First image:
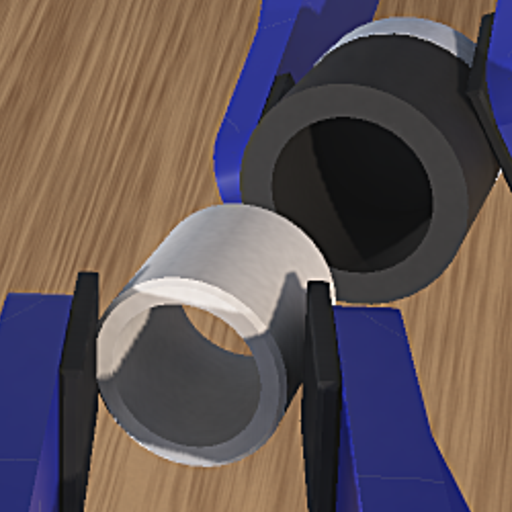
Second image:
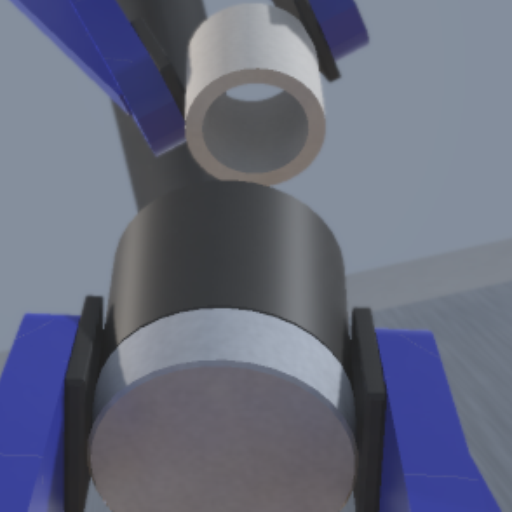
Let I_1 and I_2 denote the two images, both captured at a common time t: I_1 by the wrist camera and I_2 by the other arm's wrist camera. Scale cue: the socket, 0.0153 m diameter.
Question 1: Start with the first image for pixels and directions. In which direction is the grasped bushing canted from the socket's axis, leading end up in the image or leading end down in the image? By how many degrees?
0.1° up
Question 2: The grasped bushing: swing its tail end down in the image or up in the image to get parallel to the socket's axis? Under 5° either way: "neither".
neither
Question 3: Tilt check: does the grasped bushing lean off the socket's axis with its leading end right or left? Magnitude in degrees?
2.1° left
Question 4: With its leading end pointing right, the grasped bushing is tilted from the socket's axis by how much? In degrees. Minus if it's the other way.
-2.1
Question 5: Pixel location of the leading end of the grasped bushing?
(244, 291)
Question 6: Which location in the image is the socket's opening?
(350, 195)
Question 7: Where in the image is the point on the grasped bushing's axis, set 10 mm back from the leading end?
(207, 344)
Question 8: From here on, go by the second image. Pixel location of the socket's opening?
(228, 274)
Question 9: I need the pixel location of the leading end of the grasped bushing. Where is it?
(255, 129)
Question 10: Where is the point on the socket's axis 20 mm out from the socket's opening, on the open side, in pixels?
(232, 154)
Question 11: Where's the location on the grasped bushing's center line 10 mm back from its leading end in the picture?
(252, 81)
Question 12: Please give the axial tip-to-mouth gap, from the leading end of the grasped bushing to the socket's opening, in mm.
23.4
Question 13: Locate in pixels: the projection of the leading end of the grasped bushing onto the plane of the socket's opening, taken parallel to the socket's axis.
(253, 266)
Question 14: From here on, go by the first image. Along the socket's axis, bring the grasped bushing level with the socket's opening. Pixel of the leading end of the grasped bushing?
(323, 190)
